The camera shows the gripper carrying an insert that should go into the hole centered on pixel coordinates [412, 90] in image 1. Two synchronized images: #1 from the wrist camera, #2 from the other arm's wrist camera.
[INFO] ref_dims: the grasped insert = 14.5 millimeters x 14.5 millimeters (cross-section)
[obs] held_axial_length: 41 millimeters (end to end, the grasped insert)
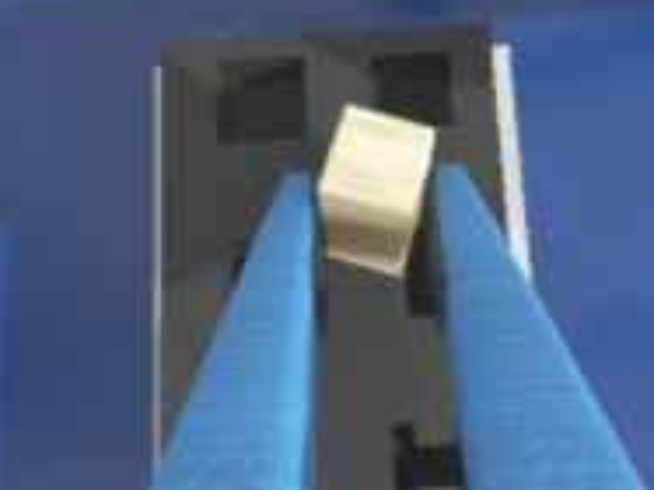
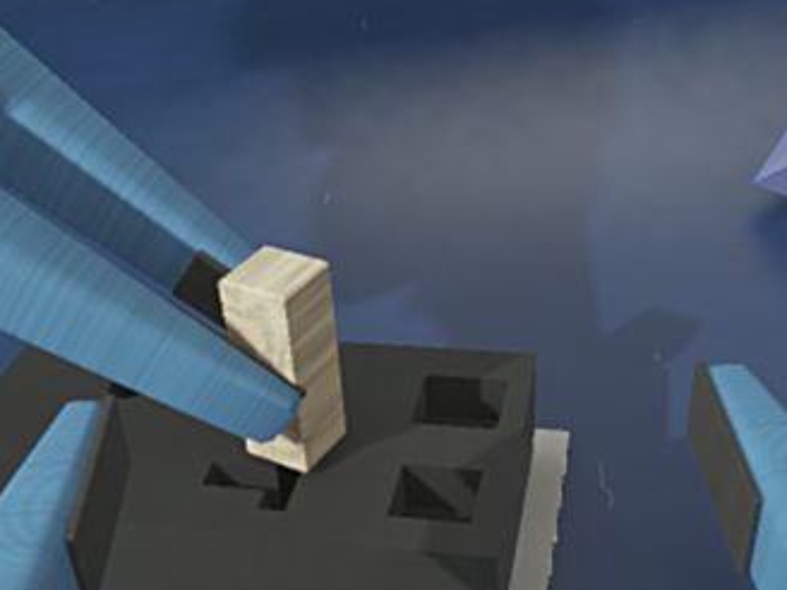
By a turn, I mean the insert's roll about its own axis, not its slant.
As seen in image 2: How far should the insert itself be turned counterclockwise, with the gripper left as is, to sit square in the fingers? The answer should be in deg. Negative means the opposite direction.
19.8

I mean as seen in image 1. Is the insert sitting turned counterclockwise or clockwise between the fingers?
clockwise

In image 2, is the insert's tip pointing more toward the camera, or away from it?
away
